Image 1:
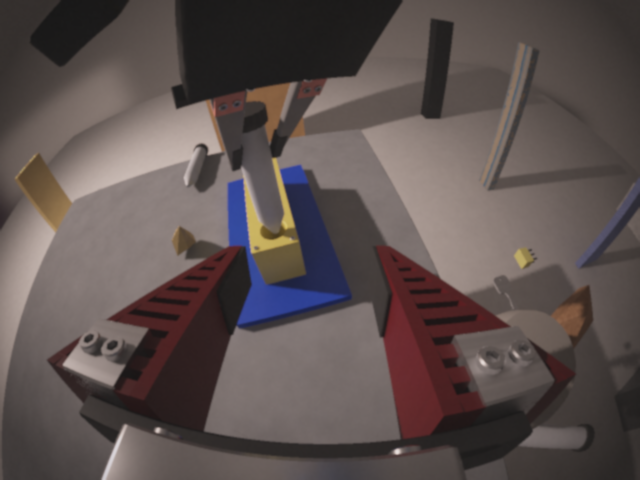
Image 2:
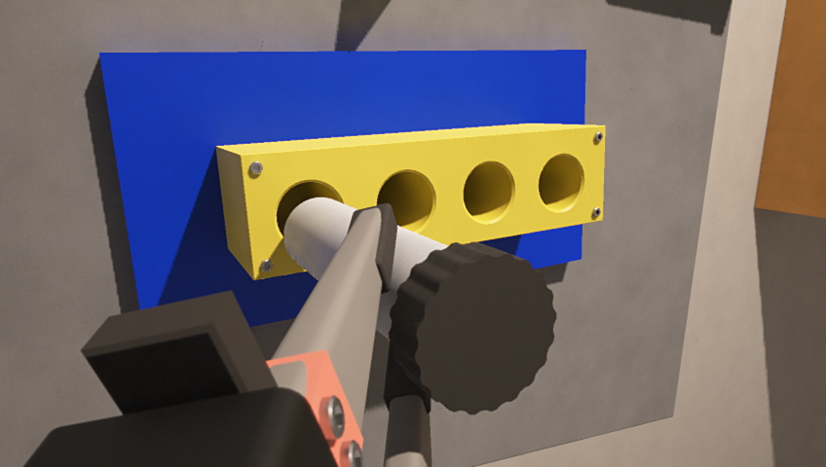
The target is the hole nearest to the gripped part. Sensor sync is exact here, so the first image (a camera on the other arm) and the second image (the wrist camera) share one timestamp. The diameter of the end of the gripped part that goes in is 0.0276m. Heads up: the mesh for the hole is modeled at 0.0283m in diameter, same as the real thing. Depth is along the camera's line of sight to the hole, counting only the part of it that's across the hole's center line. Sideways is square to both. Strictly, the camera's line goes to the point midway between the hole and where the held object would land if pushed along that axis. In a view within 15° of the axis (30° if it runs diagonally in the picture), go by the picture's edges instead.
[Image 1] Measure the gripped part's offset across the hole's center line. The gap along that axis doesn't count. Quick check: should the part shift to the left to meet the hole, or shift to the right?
It should shift to the left.

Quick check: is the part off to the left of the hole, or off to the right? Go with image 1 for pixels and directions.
It's off to the right.

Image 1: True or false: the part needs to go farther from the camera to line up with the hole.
True

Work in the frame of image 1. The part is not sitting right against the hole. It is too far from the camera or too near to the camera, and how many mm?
Too near to the camera, by 4.4 mm.
